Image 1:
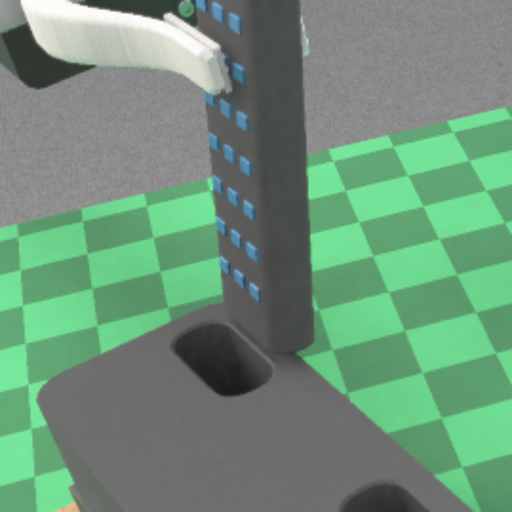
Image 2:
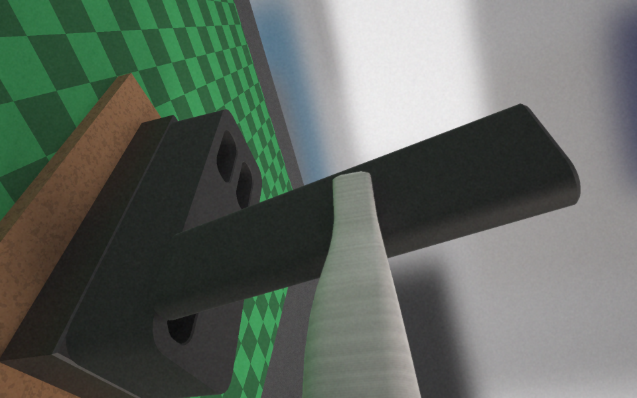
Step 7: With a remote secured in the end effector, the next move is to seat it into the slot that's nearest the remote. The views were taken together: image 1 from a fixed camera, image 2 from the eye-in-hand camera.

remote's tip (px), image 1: (269, 325)
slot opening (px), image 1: (222, 357)
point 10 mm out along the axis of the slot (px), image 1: (212, 328)
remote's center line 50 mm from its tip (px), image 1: (257, 159)
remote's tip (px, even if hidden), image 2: (173, 275)
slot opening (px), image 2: (189, 295)
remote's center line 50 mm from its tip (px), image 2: (282, 238)
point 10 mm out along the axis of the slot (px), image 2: (210, 292)
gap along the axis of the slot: 2 mm
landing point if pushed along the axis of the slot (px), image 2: (168, 275)
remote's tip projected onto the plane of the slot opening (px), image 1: (270, 332)

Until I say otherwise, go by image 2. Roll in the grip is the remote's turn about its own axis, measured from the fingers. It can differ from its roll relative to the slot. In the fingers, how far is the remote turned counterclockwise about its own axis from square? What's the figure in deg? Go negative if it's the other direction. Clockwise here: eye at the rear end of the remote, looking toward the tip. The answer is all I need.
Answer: 0

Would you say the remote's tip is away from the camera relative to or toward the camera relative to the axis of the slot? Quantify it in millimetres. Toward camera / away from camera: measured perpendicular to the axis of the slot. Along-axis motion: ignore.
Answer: toward, 14 mm

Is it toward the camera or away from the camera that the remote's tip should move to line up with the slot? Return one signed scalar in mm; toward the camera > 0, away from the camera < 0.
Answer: -14

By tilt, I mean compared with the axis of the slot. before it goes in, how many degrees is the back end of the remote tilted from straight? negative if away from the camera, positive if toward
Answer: +9°

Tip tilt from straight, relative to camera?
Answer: 9° away from the camera.

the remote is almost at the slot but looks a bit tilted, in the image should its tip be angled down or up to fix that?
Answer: its tip should be angled up.

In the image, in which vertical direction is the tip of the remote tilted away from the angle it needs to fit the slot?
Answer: Down

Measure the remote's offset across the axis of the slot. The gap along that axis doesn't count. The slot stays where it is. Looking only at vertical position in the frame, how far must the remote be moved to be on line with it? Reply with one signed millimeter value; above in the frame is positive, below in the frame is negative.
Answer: -9 mm

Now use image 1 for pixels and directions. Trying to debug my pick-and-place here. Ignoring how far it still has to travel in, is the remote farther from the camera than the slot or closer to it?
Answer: Farther
